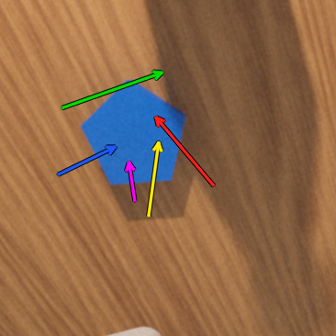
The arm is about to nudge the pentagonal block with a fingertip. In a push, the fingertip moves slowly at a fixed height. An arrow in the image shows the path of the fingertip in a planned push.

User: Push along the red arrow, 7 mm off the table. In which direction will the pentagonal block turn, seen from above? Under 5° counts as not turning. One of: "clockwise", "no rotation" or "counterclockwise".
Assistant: counterclockwise
